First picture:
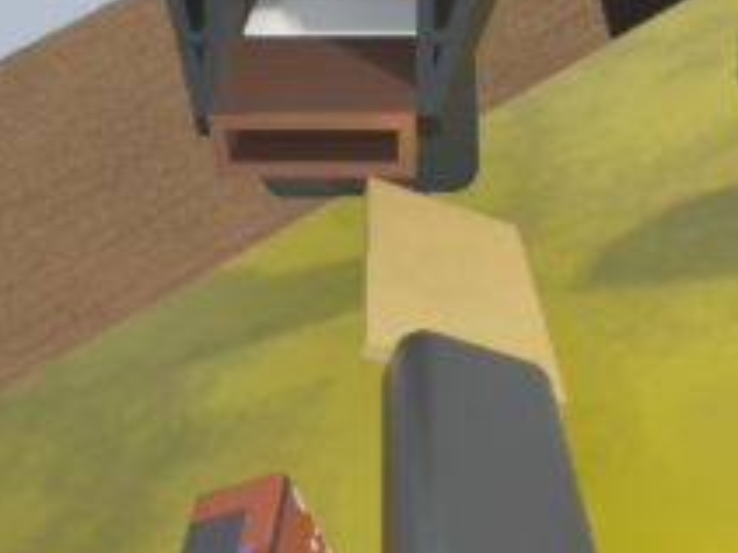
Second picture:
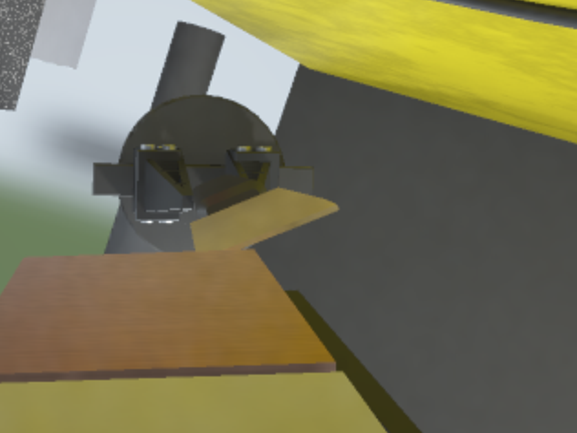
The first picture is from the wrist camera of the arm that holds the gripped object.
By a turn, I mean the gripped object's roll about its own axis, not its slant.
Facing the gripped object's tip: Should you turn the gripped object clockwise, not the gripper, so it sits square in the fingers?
Yes
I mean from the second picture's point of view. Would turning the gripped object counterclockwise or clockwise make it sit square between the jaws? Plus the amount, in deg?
Clockwise, 23 degrees
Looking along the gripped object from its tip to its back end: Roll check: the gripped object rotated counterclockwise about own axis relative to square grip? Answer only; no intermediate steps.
Yes
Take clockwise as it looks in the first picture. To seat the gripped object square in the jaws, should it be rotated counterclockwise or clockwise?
Counterclockwise
